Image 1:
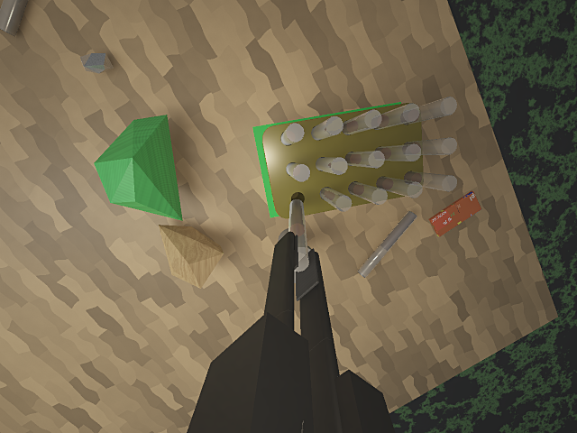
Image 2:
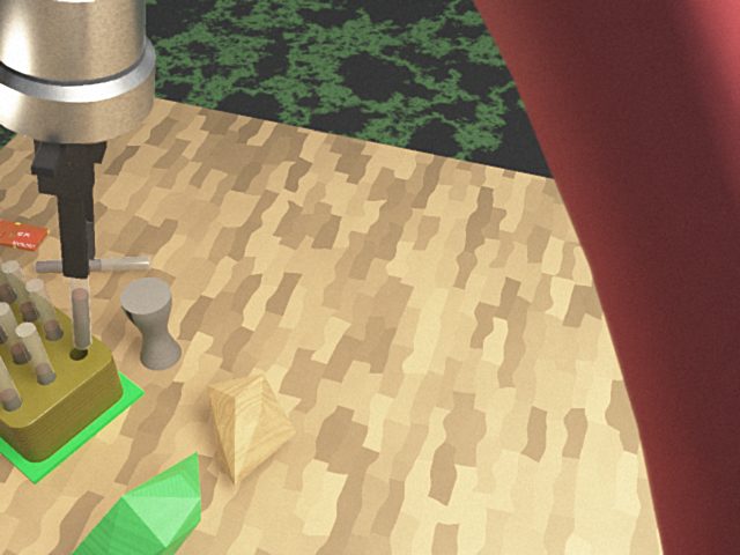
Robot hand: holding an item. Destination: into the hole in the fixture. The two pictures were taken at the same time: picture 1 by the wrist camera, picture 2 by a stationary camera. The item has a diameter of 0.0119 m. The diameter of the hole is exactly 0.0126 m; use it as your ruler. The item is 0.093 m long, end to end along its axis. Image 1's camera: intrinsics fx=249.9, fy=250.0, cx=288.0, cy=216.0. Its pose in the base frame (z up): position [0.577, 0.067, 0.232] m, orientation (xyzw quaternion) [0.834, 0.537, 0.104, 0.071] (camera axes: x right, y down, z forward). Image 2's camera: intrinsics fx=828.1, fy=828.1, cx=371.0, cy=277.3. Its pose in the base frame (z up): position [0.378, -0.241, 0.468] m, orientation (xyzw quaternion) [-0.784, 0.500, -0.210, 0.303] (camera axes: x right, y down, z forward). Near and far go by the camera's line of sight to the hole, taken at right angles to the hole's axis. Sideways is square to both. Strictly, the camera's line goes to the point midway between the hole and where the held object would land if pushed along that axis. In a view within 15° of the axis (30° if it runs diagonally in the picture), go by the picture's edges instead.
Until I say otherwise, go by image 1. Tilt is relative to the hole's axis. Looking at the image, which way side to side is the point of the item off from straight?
Right
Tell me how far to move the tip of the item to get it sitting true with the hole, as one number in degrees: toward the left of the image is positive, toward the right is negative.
7°
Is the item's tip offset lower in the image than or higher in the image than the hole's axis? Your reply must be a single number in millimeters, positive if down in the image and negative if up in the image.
4.1
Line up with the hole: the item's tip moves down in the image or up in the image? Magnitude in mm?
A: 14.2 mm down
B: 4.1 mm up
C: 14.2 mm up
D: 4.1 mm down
B
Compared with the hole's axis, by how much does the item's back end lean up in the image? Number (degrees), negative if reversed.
-8
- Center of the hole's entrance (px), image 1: (297, 198)
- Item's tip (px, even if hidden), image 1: (296, 205)
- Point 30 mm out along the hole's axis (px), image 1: (302, 205)
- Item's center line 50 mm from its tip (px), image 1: (297, 228)
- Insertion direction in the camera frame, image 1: [-0.10, -0.23, 0.97]
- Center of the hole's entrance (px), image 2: (78, 353)
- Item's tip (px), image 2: (82, 343)
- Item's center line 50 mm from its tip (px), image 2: (79, 295)
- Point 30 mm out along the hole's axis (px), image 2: (68, 325)
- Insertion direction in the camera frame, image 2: [-0.03, 0.68, 0.73]
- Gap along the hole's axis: 9.5 mm
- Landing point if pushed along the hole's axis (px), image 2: (85, 352)
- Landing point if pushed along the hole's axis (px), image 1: (295, 203)
